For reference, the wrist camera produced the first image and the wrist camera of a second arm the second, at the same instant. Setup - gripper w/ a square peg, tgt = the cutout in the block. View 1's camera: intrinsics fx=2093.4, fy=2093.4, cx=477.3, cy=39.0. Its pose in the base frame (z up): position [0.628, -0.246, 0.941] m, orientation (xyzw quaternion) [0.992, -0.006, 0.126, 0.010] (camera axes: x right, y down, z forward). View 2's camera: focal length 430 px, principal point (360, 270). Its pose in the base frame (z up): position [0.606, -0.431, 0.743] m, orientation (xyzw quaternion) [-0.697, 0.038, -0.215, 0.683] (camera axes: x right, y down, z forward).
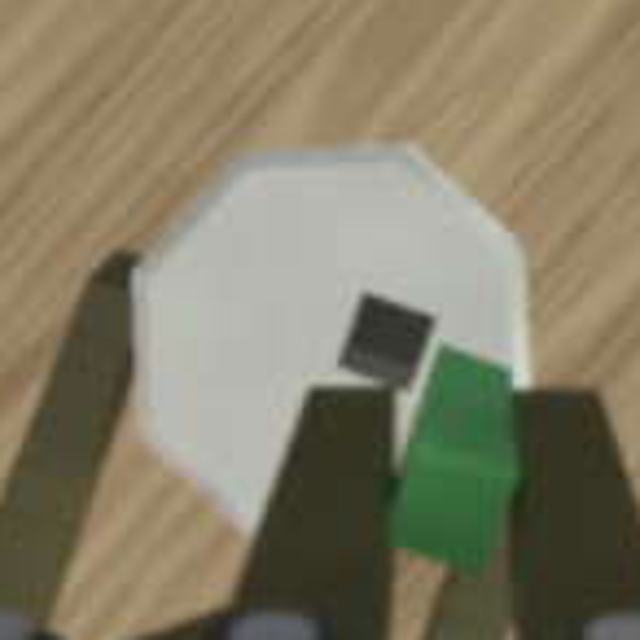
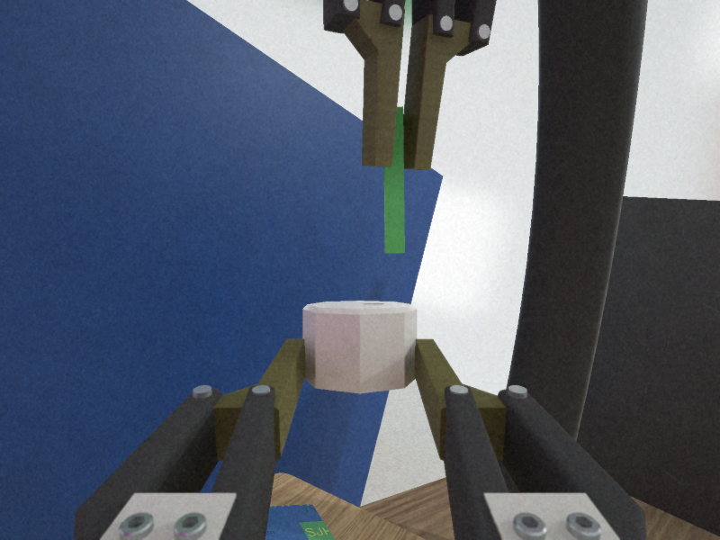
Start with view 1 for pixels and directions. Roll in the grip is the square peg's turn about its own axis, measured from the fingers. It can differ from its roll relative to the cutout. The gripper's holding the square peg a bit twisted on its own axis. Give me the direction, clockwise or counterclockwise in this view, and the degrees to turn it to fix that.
Counterclockwise, 19°

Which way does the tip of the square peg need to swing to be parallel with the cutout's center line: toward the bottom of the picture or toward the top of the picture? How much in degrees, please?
Down, 1 degree

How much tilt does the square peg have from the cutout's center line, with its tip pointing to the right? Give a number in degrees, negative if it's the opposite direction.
1

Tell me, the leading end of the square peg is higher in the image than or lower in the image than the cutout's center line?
Lower

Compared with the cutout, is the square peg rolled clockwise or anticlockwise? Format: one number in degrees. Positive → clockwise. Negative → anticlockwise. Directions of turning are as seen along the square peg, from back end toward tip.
0
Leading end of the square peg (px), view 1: (463, 392)
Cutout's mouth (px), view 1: (386, 342)
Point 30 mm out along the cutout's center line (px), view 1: (374, 377)
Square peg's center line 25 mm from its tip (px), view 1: (457, 436)
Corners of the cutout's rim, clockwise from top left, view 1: (362, 290), (438, 317), (410, 394), (335, 366)
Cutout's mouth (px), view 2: (373, 303)
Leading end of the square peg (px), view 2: (394, 253)
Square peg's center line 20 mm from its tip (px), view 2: (394, 200)
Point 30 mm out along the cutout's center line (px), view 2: (373, 224)
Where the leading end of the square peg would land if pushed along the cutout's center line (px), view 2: (394, 303)
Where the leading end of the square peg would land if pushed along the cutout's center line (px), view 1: (462, 368)
